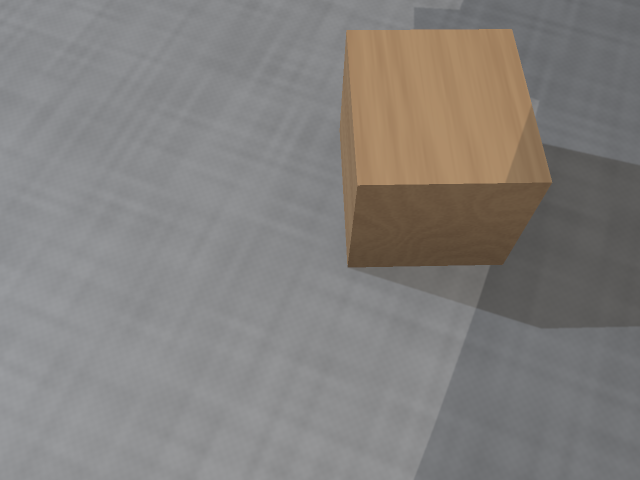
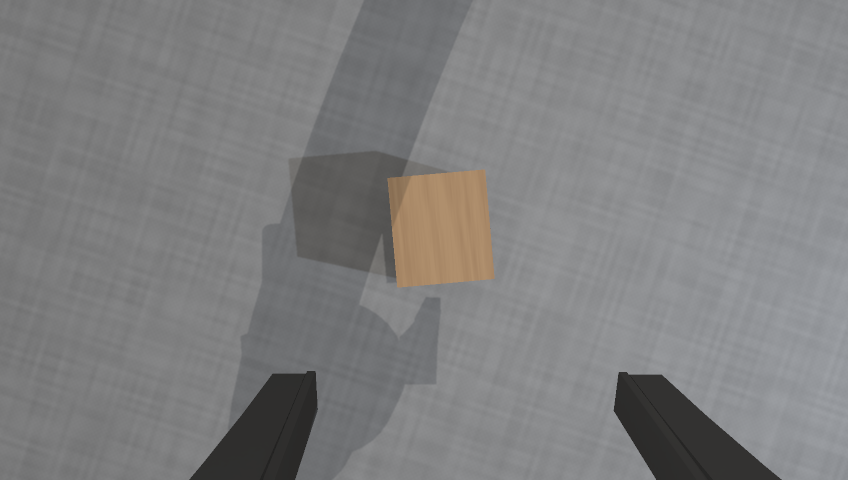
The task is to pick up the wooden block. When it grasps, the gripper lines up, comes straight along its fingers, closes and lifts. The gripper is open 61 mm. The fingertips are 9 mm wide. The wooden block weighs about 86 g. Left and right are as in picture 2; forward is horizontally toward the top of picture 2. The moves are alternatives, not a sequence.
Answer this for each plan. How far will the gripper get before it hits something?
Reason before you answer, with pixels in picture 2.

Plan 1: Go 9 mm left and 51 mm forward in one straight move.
Path of the gripper's tip: [466, 390] to [424, 140]
Height above the table: 211 mm to 211 mm
Nothing is in the way.
Answer: All the way

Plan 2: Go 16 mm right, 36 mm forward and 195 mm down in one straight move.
Path of the gripper's tip: [466, 390] to [462, 225]
Height above the table: 211 mm to 17 mm
After 166 mm, a finger hits the wooden block at [402, 243].
Answer: About 166 mm

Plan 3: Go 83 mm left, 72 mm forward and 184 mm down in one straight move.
Path of the gripper's tip: [466, 390] to [290, 161]
Height above the table: 211 mm to 27 mm
Nothing is in the way.
Answer: All the way

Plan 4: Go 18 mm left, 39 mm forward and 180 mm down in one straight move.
Path of the gripper's tip: [466, 390] to [404, 219]
Height above the table: 211 mm to 31 mm
After 167 mm, a finger hits the wooden block at [467, 234].
Answer: About 167 mm

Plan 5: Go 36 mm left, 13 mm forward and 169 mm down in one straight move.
Path of the gripper's tip: [466, 390] to [369, 267]
Height above the table: 211 mm to 42 mm
After 167 mm, a finger hits the wooden block at [431, 277].
Answer: About 167 mm
